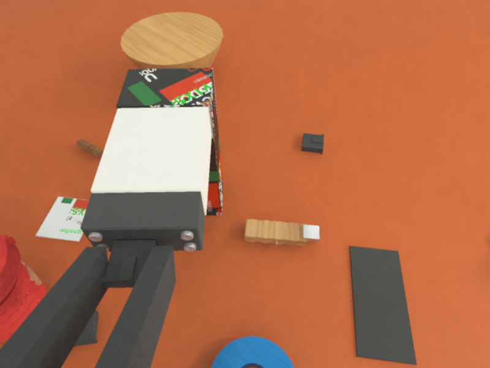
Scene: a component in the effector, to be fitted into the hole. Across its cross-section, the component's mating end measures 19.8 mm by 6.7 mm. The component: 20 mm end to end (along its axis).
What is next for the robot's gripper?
It's lined up and straight, so guide it straight in.

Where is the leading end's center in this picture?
[136, 243]

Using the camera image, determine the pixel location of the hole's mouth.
[136, 242]

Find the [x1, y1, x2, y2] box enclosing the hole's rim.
[112, 238, 158, 246]

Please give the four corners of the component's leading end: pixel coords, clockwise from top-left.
[113, 240], [155, 239], [158, 246], [117, 246]

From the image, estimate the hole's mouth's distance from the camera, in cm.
17.7 cm

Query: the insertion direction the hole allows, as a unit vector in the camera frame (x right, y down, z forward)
[-0.01, -0.78, 0.63]

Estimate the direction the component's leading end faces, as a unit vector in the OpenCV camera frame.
[-0.01, -0.78, 0.63]

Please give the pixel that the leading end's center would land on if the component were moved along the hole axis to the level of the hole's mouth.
[136, 242]
